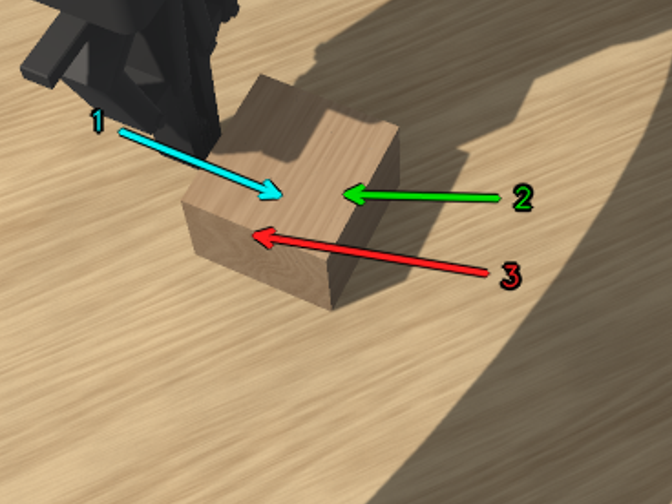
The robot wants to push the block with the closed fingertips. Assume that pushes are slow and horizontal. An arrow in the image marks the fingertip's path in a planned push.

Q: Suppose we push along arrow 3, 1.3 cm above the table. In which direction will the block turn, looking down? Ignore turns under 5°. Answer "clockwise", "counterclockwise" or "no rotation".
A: clockwise
